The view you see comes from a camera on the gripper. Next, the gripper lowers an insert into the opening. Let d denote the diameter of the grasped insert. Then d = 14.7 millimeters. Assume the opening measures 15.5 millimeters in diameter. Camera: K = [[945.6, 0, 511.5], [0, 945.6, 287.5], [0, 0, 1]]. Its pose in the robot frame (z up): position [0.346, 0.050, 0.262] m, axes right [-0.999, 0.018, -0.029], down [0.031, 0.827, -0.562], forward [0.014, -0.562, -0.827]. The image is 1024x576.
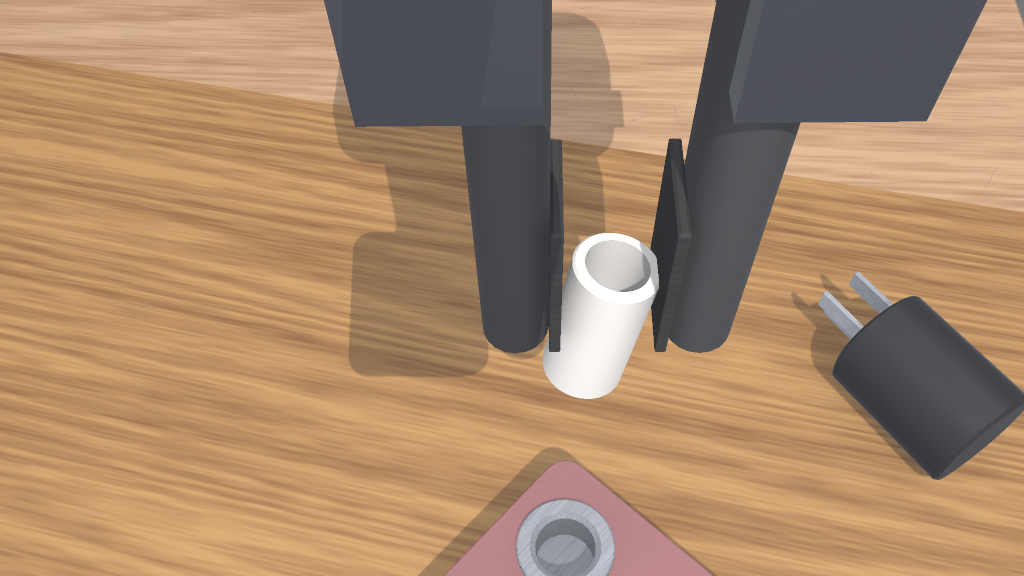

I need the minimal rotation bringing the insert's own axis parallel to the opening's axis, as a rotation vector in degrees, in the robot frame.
[-4, 10, 0]
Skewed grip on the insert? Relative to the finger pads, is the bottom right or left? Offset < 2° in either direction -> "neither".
Left
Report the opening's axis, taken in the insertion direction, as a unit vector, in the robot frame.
[0.00, 0.00, -1.00]
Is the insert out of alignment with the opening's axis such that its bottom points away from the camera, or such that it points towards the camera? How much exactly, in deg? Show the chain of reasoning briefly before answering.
Bottom at [582, 364]
20 mm back along its center line: [606, 297]
If it were straight, that would be at [586, 304]
The difference has a component of 9.2 px away from the camera
At about 5.05 px/mm, that's 9.2 / 5.05 = 1.8 mm
Its top leans asin(1.8 / 20) = 5° that way, so its bottom points towards the camera
Answer: 5° towards
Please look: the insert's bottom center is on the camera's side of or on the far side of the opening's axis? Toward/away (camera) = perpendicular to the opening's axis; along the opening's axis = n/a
Far side
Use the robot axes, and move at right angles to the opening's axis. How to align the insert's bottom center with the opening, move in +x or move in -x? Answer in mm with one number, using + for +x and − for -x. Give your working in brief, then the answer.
Move right ≈ -1.2 mm, along [-0.99, 0.11, 0.00]
Move away from the camera ≈ -4.4 mm, along [-0.11, -0.99, 0.00]
x: -1.2 × -0.99 + -4.4 × -0.11 = 1.7 mm
Answer: 1.7
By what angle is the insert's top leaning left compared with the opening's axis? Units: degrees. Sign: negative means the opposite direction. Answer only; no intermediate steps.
-9
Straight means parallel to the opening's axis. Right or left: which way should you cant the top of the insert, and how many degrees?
Left, 9 degrees
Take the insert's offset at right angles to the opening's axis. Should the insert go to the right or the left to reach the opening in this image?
The left
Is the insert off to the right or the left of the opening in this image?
The right
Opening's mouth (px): [565, 545]
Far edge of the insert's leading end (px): [583, 332]
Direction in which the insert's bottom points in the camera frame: [-0.14, 0.62, 0.77]
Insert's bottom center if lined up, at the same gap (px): [574, 385]
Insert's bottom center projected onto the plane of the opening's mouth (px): [571, 529]
